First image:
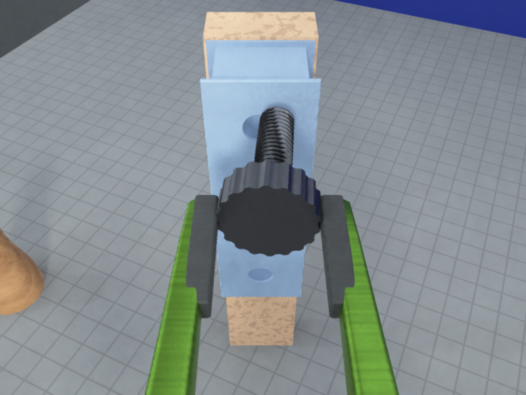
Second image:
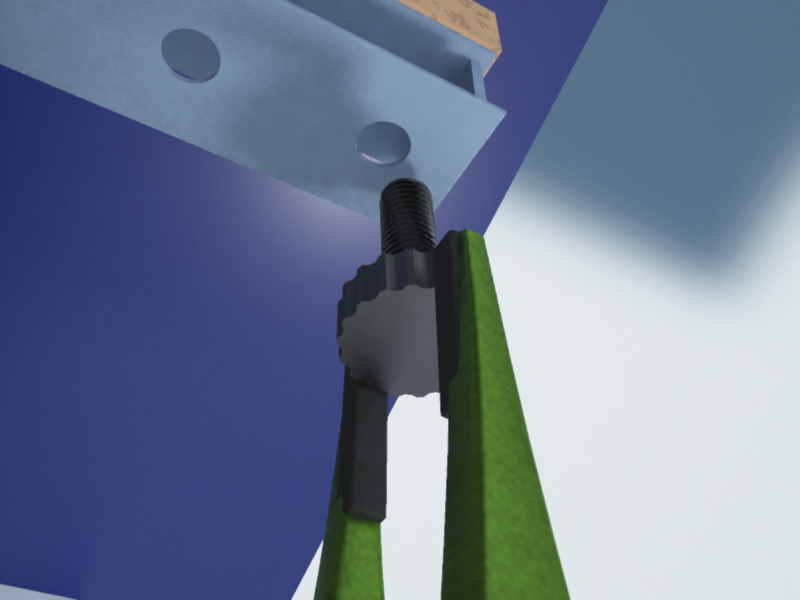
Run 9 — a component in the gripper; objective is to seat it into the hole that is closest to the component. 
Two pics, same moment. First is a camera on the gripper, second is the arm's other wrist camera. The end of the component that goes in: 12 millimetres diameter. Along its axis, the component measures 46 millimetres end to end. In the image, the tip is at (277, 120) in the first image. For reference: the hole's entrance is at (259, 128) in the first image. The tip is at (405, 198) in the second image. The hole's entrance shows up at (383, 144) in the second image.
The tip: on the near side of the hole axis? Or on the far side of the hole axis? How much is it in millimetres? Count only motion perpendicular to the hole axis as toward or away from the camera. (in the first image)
8.8 mm to the near side
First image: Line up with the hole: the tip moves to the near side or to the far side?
far side
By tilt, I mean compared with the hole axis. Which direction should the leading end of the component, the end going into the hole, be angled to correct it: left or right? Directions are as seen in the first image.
left
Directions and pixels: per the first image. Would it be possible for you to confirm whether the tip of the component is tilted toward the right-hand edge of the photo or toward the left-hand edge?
It is tilted toward the right-hand edge.
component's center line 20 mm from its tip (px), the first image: (273, 159)
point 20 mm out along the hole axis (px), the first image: (259, 166)
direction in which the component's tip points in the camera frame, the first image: [0.07, -0.71, 0.70]
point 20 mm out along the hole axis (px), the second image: (382, 201)
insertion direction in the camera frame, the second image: [0.00, -0.71, 0.70]
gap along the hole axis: 7.1 mm
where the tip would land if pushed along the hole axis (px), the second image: (405, 179)
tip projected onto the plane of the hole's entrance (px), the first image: (276, 107)
